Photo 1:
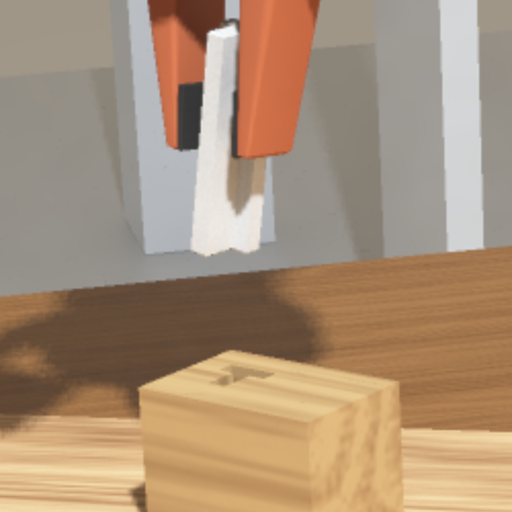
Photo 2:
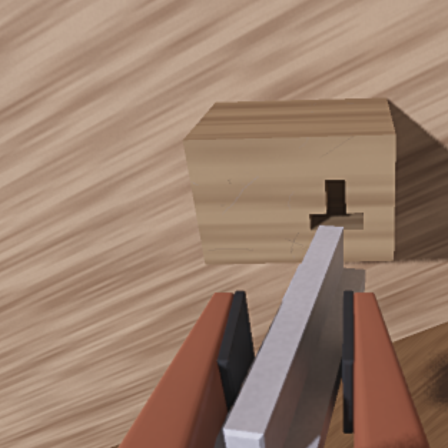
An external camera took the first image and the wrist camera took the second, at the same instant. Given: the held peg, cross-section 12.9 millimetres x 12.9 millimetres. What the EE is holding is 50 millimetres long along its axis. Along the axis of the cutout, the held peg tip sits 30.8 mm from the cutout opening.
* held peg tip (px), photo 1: (217, 248)
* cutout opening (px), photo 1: (235, 376)
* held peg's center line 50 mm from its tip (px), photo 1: (235, 30)
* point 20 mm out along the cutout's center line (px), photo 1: (230, 291)
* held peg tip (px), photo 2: (332, 255)
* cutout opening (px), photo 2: (336, 205)
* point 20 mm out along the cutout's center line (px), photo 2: (333, 244)
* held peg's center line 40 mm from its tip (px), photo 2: (273, 407)
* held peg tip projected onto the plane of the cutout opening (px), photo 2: (336, 192)
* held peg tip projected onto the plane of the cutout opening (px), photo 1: (225, 380)
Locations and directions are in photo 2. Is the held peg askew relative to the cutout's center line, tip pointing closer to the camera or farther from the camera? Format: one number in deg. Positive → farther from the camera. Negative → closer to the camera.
-2
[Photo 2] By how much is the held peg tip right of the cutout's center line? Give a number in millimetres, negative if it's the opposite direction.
0
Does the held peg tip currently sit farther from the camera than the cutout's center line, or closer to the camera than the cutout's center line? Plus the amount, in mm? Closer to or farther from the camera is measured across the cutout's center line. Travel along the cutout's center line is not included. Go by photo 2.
closer, 3 mm
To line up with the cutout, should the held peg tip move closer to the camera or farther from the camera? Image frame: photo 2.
farther
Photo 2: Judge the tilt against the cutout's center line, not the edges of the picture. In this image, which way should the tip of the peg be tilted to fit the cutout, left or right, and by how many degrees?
Left, 9 degrees
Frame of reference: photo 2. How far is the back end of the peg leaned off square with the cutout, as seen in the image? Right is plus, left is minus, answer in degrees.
-9°
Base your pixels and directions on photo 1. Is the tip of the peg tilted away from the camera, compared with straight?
Yes
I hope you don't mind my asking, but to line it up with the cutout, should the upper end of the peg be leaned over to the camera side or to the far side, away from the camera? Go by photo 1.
Far side
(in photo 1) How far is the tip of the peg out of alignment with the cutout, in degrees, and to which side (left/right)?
8 degrees, left
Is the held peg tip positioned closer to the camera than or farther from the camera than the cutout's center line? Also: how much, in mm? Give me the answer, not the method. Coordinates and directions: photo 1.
closer, 2 mm
